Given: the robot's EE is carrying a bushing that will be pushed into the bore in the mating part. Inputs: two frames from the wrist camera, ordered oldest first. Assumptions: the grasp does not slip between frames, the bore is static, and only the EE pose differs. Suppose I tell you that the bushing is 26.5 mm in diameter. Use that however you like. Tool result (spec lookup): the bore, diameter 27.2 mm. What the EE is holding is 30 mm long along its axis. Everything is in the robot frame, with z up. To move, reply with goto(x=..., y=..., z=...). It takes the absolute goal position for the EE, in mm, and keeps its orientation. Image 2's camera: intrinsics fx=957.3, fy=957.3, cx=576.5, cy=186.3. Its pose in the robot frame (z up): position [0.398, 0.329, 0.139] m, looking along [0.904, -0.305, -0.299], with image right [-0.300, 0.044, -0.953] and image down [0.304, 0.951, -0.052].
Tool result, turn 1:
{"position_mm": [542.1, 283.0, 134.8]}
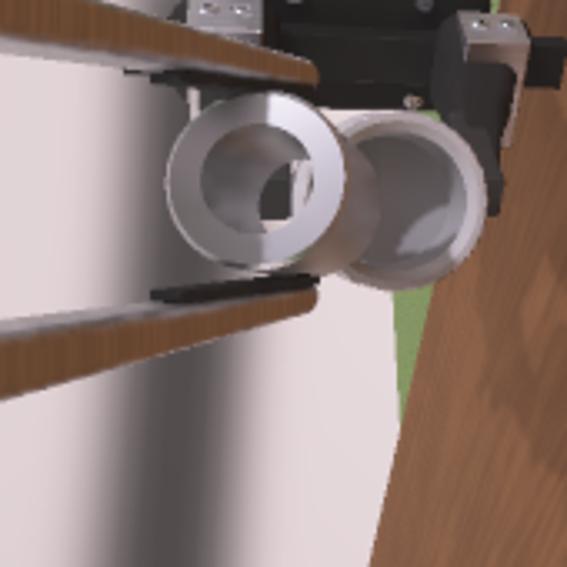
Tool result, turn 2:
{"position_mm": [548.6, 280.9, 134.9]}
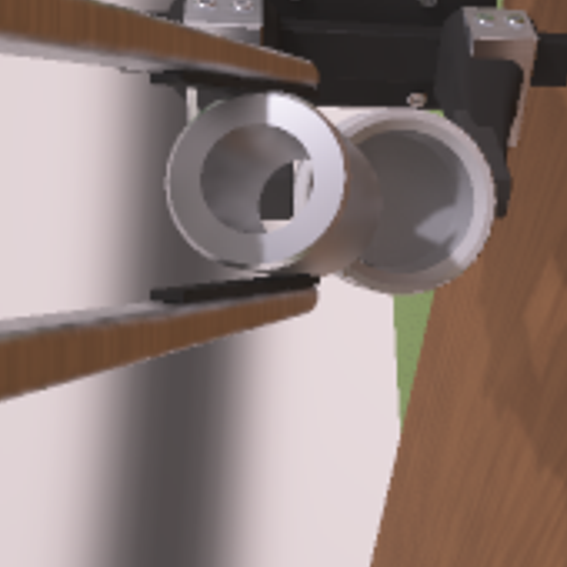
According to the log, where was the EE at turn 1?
[542.1, 283.0, 134.8]
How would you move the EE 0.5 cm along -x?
goto(x=543.6, y=280.9, z=134.9)
